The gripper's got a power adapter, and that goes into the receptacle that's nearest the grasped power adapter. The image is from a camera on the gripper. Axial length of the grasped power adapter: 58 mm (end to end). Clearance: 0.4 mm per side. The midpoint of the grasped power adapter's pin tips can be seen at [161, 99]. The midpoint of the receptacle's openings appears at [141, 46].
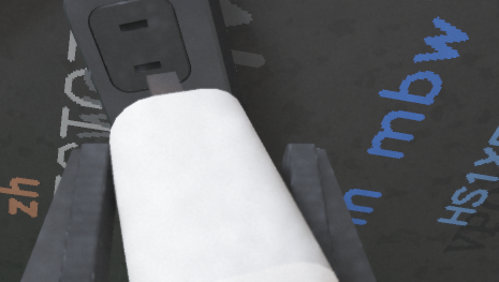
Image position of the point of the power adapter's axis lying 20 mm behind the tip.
[182, 160]

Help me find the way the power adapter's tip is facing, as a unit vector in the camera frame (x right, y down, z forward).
[-0.25, -0.45, 0.86]

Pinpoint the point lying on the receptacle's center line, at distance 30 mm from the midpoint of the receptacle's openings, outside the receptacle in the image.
[126, 126]

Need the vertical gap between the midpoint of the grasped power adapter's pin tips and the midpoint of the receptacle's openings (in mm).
20.1

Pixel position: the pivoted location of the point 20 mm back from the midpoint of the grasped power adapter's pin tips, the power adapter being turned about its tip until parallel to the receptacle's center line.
[155, 166]

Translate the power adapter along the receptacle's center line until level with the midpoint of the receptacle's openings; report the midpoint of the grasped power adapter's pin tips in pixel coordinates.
[166, 50]

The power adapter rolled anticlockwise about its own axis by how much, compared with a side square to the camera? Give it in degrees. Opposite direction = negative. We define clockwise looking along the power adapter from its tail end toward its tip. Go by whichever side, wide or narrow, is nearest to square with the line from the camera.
-13

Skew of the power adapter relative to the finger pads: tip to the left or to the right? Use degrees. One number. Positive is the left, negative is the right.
+15

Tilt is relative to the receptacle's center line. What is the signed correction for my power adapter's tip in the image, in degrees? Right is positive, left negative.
14°

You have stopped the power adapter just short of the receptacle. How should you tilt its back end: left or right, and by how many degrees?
Left, 14°

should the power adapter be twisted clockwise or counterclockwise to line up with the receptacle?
counterclockwise

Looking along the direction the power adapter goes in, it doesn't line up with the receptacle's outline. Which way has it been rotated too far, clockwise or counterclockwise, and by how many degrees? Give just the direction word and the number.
clockwise 13

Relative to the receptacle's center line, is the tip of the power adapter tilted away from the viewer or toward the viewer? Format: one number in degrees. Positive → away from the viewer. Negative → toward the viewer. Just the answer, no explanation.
+5

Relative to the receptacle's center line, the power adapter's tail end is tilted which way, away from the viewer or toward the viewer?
Toward
